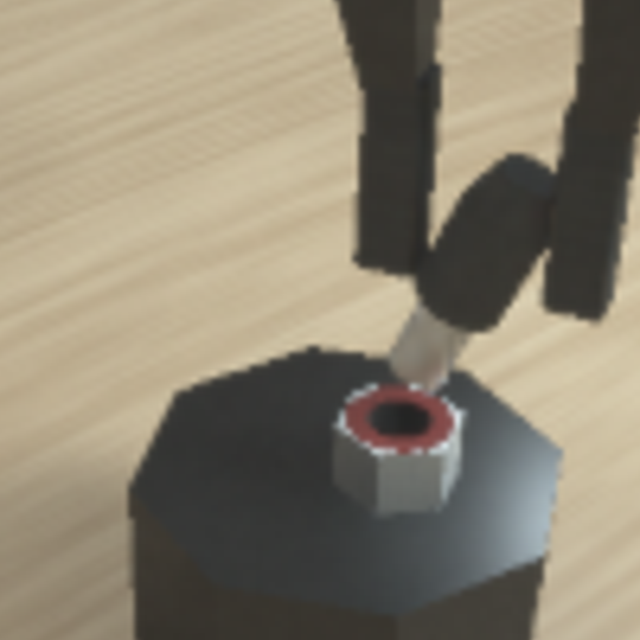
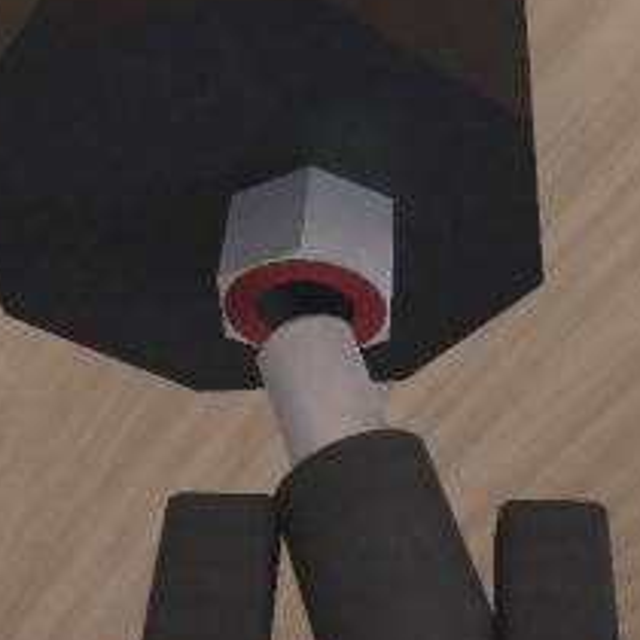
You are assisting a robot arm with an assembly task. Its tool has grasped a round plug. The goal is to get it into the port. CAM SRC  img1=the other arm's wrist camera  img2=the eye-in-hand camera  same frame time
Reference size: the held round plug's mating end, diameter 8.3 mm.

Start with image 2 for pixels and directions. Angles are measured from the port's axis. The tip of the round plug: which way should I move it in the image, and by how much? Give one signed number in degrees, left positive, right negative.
-21°
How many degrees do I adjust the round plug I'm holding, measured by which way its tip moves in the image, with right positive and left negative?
21°
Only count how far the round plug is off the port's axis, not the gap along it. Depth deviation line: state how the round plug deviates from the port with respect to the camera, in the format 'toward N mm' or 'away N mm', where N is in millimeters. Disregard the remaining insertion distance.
toward 3.6 mm
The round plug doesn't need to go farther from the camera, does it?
Yes, it does.
